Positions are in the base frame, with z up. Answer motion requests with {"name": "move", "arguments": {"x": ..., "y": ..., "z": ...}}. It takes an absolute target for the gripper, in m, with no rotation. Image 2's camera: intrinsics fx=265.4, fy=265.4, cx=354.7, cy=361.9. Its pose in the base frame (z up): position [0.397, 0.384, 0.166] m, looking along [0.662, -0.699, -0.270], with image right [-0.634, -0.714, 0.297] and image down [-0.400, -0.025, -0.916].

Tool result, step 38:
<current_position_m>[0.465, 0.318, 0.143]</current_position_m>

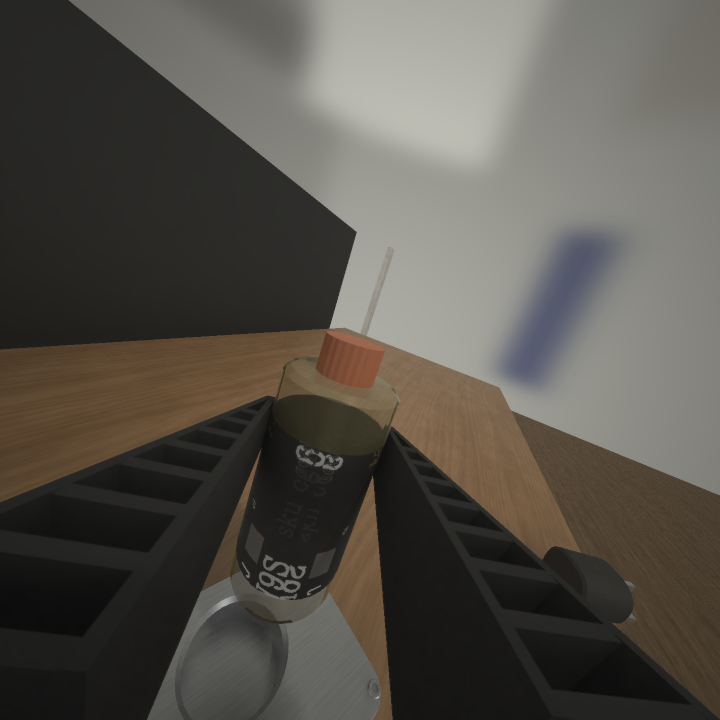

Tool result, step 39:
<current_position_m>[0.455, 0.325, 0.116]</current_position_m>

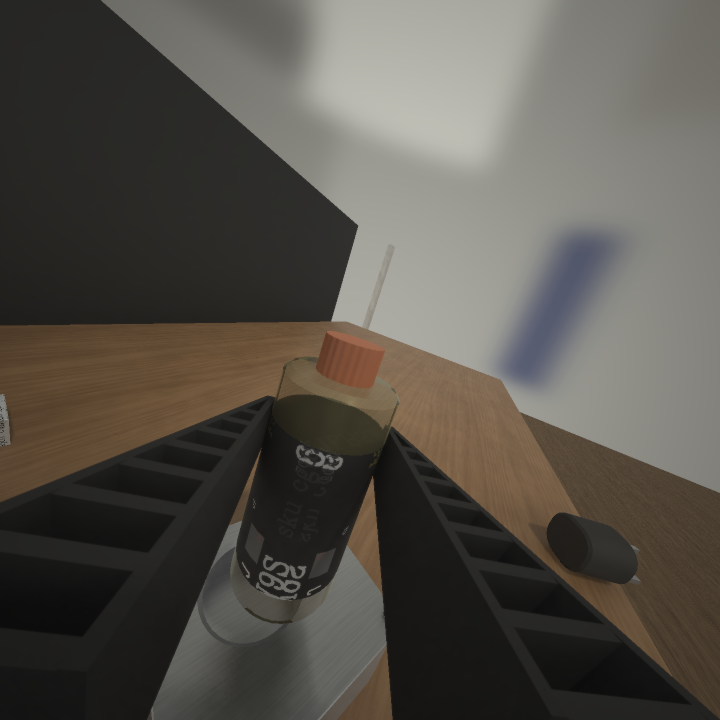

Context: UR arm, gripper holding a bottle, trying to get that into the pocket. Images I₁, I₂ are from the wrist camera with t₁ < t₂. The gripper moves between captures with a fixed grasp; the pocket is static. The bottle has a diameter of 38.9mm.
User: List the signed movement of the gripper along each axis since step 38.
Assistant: [-0.010, 0.007, -0.027]

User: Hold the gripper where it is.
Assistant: {"name": "move", "arguments": {"x": 0.455, "y": 0.325, "z": 0.116}}
